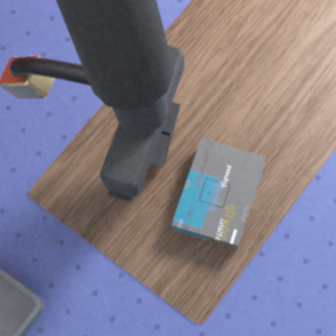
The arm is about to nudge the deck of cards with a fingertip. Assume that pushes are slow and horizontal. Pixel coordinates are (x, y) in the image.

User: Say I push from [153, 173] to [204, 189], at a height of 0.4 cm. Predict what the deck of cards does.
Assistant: It slides along with almost no turn.
